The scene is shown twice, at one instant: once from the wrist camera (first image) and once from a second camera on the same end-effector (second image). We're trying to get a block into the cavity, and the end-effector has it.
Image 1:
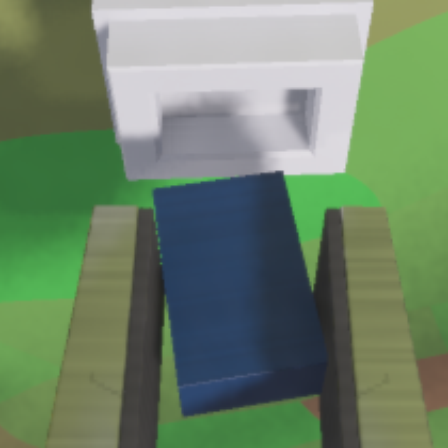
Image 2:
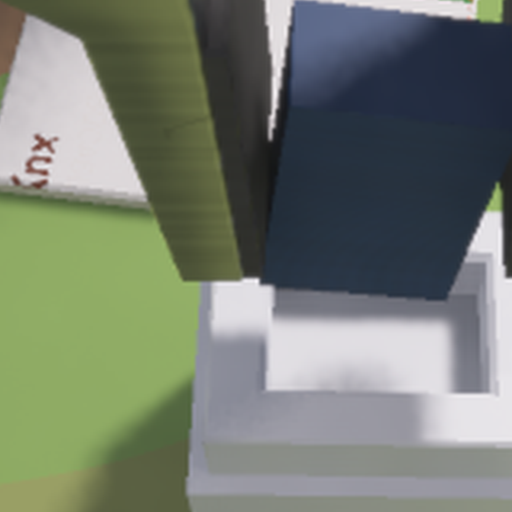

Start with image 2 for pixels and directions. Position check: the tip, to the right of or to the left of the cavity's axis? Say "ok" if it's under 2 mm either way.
left

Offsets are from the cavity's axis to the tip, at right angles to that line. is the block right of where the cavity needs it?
no

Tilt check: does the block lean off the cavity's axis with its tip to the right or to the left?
left

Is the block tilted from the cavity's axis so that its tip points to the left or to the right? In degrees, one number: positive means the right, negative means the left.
-7.4
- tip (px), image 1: [218, 199]
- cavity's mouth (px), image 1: [235, 126]
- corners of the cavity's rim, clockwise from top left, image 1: [154, 96], [316, 91], [309, 154], [161, 159]
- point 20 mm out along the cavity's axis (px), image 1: [241, 260]
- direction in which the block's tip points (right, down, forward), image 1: [-0.17, -0.78, 0.61]
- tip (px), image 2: [353, 246]
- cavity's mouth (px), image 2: [378, 320]
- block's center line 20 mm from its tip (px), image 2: [395, 103]
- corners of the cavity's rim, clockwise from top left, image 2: [270, 253], [486, 258], [491, 390], [265, 386]
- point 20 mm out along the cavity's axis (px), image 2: [388, 202]
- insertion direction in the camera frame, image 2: [-0.04, 0.41, 0.91]
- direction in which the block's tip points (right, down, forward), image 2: [-0.17, 0.40, 0.90]
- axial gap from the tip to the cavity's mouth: 1.2 cm
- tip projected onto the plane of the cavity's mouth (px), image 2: [351, 312]
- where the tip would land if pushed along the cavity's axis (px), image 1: [216, 123]

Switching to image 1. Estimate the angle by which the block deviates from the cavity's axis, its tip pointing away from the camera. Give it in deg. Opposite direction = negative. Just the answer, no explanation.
0.0
